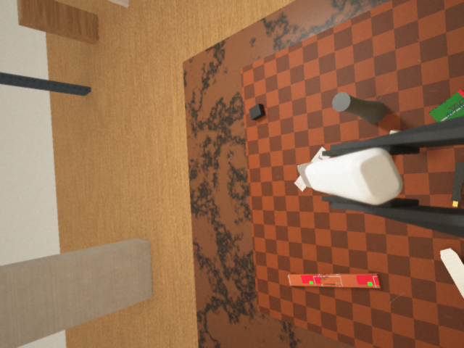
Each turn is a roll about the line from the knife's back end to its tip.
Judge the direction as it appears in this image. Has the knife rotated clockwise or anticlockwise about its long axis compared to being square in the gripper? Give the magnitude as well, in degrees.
Anticlockwise, 26 deg
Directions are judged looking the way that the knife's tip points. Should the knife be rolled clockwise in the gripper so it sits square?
Yes
